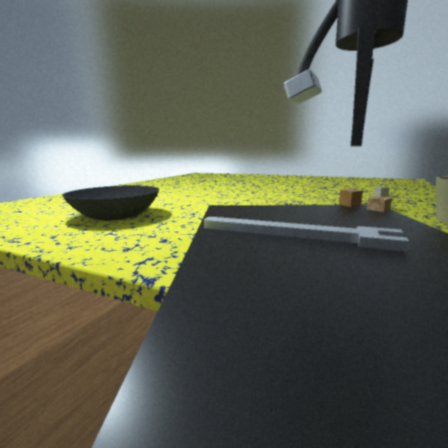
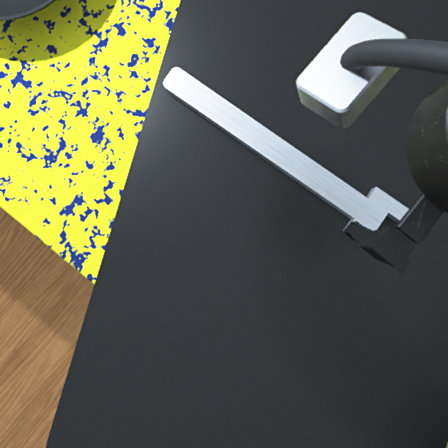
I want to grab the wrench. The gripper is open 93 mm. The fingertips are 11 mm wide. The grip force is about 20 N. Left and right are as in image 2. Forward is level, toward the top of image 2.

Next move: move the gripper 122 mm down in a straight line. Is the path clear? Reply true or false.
true
